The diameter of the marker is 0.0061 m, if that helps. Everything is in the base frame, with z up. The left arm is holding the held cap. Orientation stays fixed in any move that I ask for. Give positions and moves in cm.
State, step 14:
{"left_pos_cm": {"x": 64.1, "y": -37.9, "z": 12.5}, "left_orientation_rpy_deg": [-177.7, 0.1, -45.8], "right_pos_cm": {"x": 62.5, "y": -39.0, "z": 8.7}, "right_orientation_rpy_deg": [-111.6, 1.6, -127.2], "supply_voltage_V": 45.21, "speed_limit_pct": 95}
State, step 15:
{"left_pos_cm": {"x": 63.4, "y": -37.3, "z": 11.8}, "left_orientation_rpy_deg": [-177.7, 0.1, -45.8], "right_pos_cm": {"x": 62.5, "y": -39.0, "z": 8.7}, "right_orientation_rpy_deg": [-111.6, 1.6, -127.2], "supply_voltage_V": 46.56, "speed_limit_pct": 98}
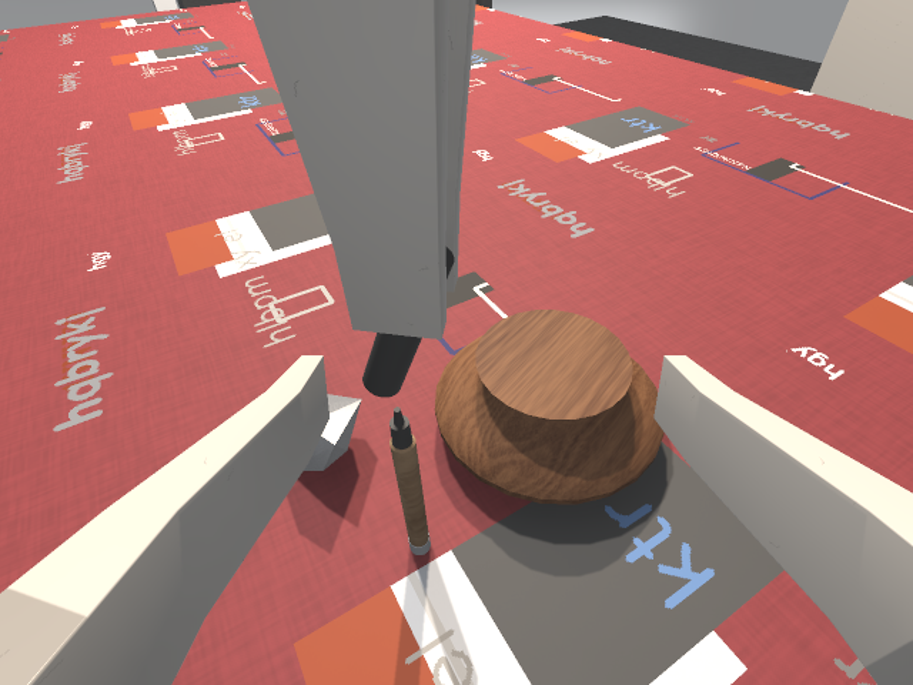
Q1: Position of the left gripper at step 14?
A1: {"x": 64.1, "y": -37.9, "z": 12.5}
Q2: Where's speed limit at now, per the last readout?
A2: 98%
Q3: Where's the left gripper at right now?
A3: {"x": 63.4, "y": -37.3, "z": 11.8}
